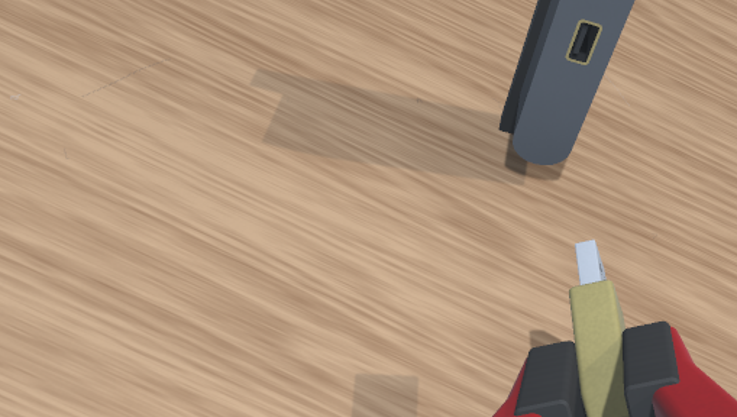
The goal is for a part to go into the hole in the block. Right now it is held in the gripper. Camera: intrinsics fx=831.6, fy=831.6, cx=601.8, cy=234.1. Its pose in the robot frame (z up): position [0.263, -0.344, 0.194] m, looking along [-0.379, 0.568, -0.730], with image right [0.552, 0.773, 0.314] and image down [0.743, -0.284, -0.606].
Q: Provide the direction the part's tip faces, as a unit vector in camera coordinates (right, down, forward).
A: [-0.12, -0.77, 0.62]

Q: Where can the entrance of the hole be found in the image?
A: [583, 42]

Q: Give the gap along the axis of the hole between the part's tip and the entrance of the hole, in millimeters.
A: 69.6

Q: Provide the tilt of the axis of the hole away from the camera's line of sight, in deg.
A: 37

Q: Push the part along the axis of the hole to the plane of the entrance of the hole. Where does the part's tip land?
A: [602, 61]

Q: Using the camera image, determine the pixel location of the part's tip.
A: [589, 256]

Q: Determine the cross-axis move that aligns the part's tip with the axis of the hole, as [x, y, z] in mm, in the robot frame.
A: [-4.2, -5.4, 4.0]

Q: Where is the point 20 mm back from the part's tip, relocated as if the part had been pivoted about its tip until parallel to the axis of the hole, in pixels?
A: [584, 332]

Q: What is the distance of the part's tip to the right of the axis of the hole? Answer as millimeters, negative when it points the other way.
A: 5.6

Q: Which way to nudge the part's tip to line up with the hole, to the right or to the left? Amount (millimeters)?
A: 5.6 mm left

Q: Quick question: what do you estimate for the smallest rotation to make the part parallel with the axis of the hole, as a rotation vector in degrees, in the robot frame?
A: [1, 1, -9]

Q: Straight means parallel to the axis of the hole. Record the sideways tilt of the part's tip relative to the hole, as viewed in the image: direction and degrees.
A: Left, 10°

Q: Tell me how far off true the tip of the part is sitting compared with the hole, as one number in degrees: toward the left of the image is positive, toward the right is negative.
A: 10°

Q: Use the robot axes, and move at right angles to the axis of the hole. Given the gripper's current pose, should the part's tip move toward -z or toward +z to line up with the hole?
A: +z

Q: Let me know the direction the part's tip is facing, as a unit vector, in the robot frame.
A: [-0.88, 0.48, -0.02]

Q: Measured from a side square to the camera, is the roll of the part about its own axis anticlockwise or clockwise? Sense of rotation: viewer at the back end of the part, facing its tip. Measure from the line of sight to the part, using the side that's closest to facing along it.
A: Anticlockwise

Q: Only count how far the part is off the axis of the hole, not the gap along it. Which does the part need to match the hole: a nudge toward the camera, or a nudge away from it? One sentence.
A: It needs a nudge toward the camera.

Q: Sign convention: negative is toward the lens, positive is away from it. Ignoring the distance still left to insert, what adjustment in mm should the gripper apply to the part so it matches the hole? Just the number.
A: -5.6

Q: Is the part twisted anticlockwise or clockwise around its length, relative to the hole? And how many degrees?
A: 29° anticlockwise

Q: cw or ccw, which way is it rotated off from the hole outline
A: ccw
